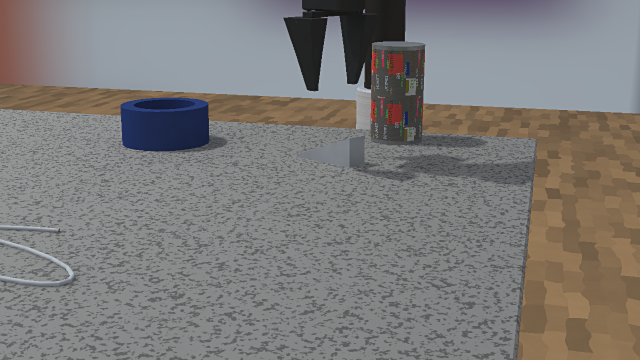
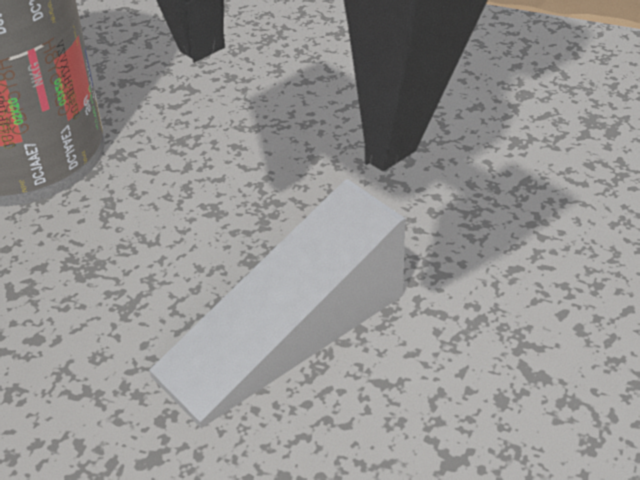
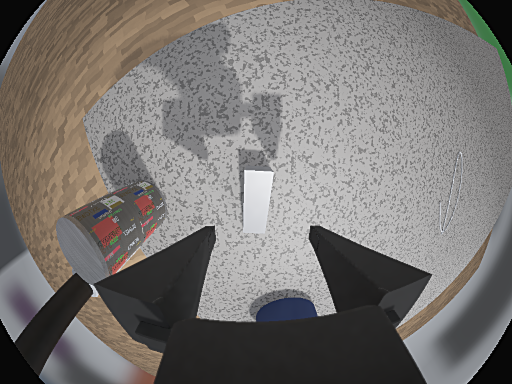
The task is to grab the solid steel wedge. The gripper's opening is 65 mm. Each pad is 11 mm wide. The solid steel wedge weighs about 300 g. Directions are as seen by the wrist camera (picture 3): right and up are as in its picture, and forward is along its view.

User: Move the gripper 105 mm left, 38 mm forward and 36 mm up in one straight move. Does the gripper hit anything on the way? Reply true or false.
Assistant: true

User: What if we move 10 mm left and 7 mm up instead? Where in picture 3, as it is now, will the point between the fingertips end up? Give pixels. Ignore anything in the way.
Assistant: (247, 223)

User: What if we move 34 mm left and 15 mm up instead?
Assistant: (213, 211)

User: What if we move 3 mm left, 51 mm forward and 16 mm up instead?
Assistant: (258, 204)

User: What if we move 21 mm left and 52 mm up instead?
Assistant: (231, 156)

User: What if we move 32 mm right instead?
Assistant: (308, 232)

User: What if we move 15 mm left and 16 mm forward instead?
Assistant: (243, 228)

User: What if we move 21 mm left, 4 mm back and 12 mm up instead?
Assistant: (230, 217)
